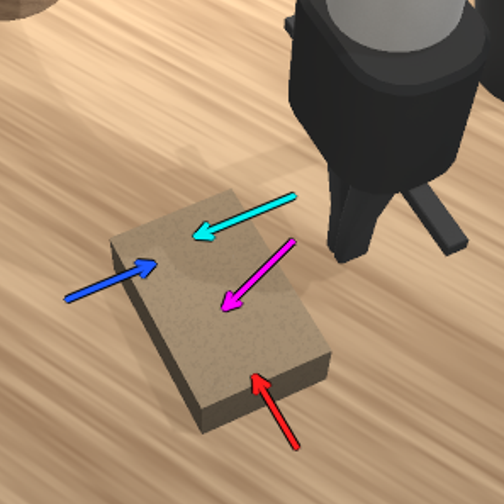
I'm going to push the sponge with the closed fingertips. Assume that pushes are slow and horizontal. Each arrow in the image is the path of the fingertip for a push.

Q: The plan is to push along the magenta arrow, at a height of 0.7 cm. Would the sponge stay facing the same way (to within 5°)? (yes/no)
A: yes
